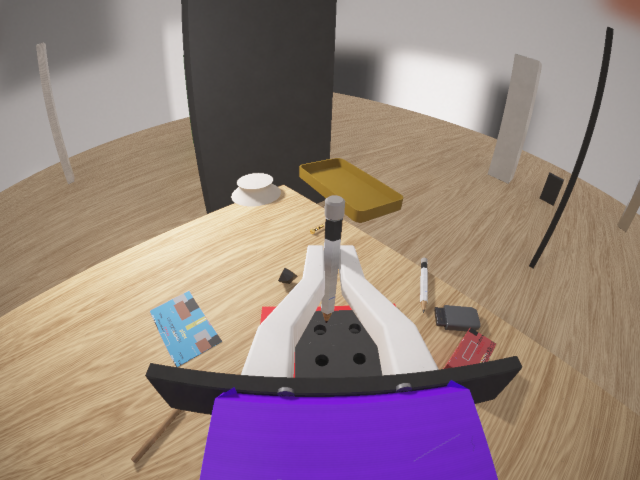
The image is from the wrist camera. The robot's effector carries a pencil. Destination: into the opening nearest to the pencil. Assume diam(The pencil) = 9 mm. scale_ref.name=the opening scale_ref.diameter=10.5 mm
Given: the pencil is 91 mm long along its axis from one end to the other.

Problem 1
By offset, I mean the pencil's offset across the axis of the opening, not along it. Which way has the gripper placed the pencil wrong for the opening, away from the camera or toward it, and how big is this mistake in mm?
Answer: Away from the camera, 5 mm.

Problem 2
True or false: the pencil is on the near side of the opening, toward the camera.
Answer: False

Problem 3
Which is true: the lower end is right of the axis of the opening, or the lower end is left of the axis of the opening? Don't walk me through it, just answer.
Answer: right

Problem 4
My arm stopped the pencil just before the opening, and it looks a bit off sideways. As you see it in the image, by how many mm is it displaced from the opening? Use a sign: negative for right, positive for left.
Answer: -1 mm
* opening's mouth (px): (321, 360)
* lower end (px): (326, 322)
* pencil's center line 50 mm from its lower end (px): (330, 266)
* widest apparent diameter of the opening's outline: 14 px
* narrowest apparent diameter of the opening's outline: 12 px
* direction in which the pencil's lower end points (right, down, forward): [-0.03, 0.79, 0.61]
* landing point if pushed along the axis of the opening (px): (323, 354)
